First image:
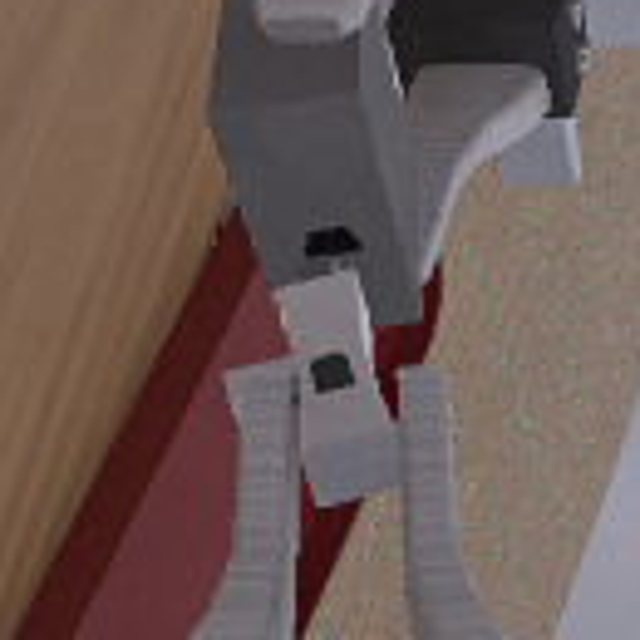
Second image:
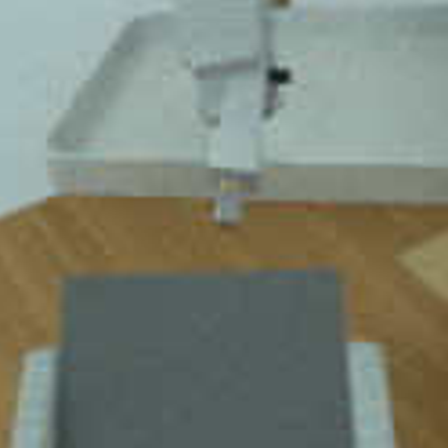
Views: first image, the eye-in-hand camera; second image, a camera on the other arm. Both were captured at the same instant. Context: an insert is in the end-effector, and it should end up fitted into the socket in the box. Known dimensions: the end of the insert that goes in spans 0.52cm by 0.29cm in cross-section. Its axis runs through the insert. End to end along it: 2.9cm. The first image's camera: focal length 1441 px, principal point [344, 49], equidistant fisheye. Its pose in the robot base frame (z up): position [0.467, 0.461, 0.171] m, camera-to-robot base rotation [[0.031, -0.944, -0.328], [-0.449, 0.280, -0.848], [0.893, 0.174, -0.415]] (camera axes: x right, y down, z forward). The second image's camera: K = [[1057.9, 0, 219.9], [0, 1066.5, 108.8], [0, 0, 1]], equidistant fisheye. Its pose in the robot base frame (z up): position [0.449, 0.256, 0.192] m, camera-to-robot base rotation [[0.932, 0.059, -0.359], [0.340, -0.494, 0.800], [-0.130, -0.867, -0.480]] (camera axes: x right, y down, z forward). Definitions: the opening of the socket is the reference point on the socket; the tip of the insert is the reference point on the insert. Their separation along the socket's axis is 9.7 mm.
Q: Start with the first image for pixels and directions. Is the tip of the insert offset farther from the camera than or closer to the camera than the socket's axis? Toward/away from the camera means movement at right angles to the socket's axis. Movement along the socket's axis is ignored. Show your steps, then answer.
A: The first image: tip at [314, 271], socket at [330, 243]
The second image: tip at [227, 226], socket at [183, 297]
Let g be the gap along the axis, d the offset away from the first image's camera, and s the offset to the right in the first image
s ≈ -1.5 mm
In the first image it looks 2.7 mm out along the axis: 0.68 g + 0.73 d + 0.01 s = 2.7
In the second image it looks 8.8 mm out along the axis: 0.91 g - 0.13 d + 0.41 s = 8.8
Solving: g = 9.6 mm, d = -5.2 mm
So: Closer
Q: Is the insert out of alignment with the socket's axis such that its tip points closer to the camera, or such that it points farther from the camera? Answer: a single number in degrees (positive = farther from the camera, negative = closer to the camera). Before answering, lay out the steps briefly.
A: If it were straight, the insert would be seen about 44° from end-on
It's seen about 33° from end-on
Its tail end leans 44 - 33 = 11° closer to the camera, so its tip points farther from the camera
So: +11
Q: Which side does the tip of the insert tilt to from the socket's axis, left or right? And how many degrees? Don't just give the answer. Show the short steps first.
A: Tip at [314, 271]
20 mm back along its center line: [341, 401]
If it were straight, that would be at [309, 435]
The difference has a component of 31.7 px right
At about 12.03 px/mm, that's 31.7 / 12.03 = 2.6 mm
Its tail end leans asin(2.6 / 20) = 7° that way, so its tip points left
So: Left, 7°
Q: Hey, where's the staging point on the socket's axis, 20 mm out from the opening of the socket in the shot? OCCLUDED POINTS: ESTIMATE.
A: [327, 390]
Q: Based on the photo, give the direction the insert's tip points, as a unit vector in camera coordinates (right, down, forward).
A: [-0.13, -0.40, 0.91]
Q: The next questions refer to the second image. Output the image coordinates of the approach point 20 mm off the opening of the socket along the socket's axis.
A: [182, 156]
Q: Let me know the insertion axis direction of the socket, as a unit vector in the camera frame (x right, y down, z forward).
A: [0.02, 0.82, -0.58]
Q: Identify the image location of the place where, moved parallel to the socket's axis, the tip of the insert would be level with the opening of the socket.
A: [229, 297]
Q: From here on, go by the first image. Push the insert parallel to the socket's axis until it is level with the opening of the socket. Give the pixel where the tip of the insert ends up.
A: [316, 203]
